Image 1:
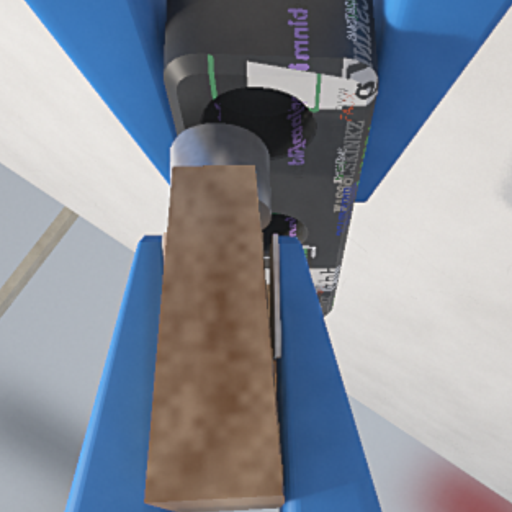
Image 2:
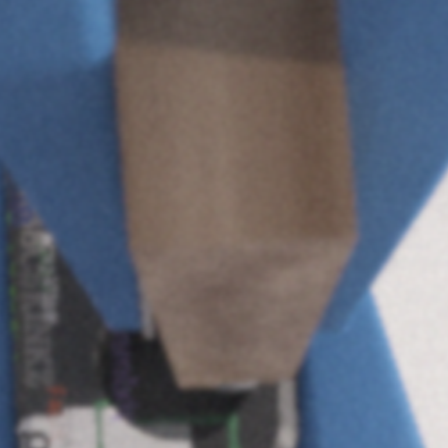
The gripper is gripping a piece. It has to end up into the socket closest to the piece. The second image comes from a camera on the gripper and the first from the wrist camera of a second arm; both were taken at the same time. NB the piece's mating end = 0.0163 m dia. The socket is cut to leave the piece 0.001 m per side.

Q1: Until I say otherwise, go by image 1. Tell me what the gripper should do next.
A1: Shift the piece 6.4 mm right and 4.6 mm towards the camera. Then push it straight in.
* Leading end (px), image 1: [220, 152]
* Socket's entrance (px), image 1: [259, 126]
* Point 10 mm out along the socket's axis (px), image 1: [260, 180]
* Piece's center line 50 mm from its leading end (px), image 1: [224, 446]
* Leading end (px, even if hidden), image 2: [229, 323]
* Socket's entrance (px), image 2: [174, 365]
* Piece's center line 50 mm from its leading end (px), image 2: [229, 119]
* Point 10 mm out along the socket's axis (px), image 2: [172, 339]
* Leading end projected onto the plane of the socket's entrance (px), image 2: [228, 328]
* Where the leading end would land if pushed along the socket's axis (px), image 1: [220, 141]
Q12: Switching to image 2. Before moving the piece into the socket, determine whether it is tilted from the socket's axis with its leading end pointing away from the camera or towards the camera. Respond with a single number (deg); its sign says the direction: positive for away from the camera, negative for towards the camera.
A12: -1
